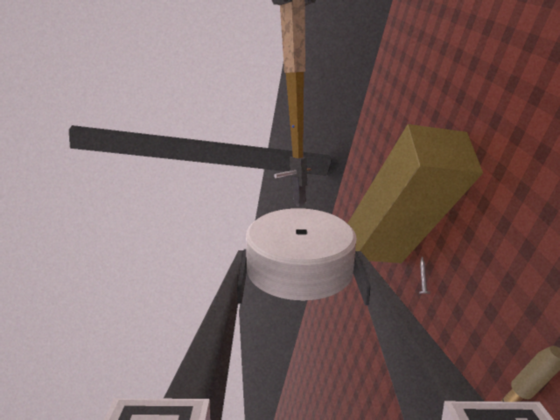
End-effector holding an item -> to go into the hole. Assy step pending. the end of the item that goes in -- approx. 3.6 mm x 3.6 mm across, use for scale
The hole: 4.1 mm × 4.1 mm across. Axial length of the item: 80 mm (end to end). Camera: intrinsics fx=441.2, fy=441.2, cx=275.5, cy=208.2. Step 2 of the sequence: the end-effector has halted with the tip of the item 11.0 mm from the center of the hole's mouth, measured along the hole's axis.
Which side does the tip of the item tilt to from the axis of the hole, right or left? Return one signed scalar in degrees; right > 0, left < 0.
4
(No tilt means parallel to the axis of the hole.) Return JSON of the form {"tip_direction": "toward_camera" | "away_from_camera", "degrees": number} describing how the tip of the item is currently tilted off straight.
{"tip_direction": "toward_camera", "degrees": 9}
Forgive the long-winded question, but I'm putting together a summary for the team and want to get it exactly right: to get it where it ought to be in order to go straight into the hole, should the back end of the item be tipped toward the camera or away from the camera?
Toward
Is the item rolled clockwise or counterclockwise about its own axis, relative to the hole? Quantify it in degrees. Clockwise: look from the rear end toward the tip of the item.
Unclear from this view: probably between 4 deg counterclockwise and 51 deg counterclockwise. A closer look or another angle would help.
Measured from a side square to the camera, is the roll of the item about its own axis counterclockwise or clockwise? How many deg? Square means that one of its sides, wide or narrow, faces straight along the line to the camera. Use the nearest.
Hard to tell from this view: probably between 7 deg counterclockwise and 53 deg counterclockwise. I'd look again from closer, or from another side.
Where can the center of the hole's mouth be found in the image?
[301, 231]
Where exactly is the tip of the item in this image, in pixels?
[299, 205]
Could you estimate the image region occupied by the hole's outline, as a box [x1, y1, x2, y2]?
[295, 229, 307, 234]
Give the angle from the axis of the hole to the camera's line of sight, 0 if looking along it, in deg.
61
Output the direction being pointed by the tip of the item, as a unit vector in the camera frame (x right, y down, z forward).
[0.05, 0.96, 0.29]
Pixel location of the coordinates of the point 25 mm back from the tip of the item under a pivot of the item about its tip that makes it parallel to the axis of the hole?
[302, 138]
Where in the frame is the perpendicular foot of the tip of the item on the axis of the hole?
[302, 205]
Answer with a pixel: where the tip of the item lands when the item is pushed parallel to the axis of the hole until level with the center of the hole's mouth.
[299, 232]
